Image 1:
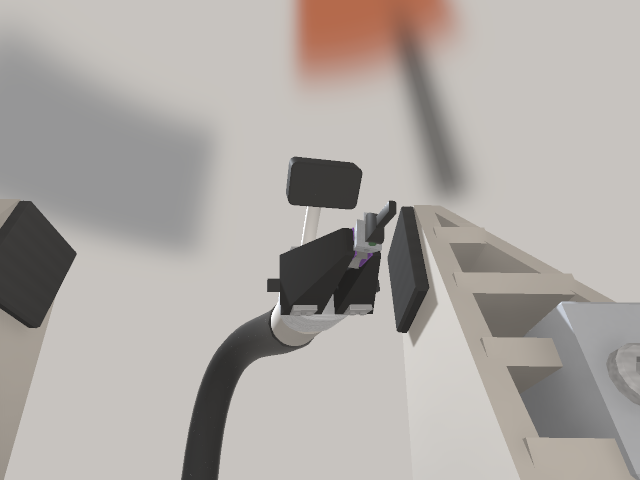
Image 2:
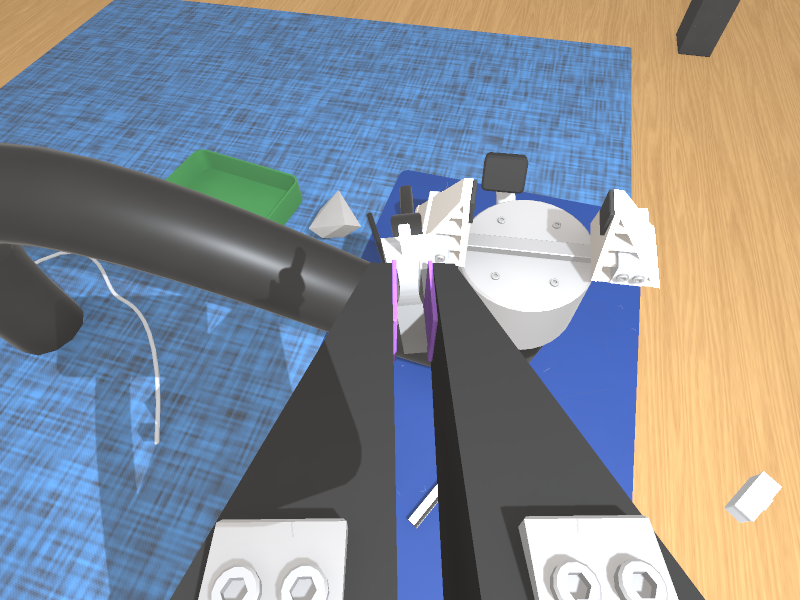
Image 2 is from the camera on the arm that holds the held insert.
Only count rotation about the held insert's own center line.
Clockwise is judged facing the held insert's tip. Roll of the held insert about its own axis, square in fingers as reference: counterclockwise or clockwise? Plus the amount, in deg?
clockwise, 8°
